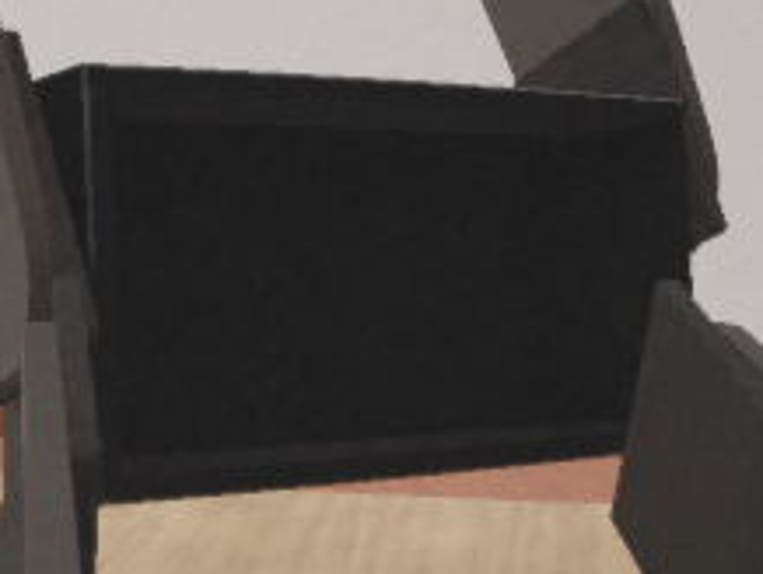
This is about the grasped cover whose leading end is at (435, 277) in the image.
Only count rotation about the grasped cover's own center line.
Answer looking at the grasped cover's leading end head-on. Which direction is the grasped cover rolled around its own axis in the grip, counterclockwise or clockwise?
clockwise
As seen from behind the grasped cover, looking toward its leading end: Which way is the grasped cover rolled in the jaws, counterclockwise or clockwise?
counterclockwise
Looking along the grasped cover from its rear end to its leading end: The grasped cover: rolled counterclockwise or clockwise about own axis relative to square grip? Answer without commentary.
counterclockwise
